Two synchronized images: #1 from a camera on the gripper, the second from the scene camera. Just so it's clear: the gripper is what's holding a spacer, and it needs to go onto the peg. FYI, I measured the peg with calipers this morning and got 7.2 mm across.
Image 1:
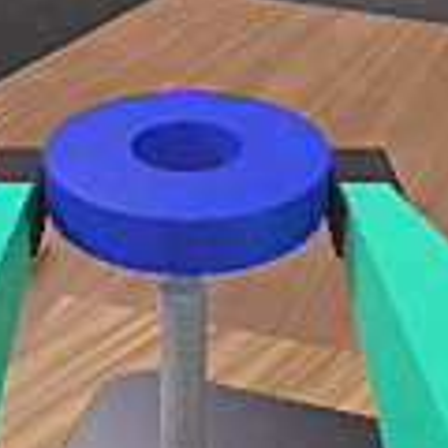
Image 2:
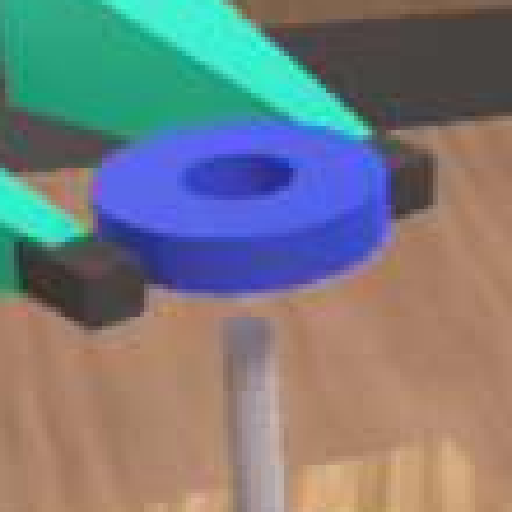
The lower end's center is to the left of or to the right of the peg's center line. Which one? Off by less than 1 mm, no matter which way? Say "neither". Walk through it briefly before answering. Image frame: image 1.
Lower end at (186, 196), peg at (183, 283)
Gap along the axis ≈ 14.3 mm
Pushed straight on, it lands at (186, 279)
Its miss has a component of 3.0 px right
Scale that way ≈ 6.69 px/mm
Offset = 3.0 / 6.69 = 0.4 mm
Answer: neither

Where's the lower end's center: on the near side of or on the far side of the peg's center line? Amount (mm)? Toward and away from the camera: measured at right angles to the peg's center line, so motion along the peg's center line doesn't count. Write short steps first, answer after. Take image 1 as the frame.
Image 1: lower end at (186, 196), peg at (183, 283)
Image 2: lower end at (241, 232), peg at (246, 325)
Let g be the gap along the axis, d the offset away from image 1's camera, and s the offset to the right in image 1
s ≈ 0.4 mm
In image 1 it looks 12.2 mm out along the axis: 0.82 g + 0.58 d = 12.2
In image 2 it looks 12.5 mm out along the axis: 0.9 g - 0.35 d - 0.25 s = 12.5
Solving: g = 14.3 mm, d = 0.8 mm
Answer: far side, 0.8 mm
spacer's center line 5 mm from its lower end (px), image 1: (186, 165)
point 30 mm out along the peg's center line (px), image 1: (183, 98)
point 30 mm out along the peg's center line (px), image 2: (233, 122)
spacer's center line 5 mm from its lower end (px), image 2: (239, 198)
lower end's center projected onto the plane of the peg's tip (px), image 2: (247, 327)
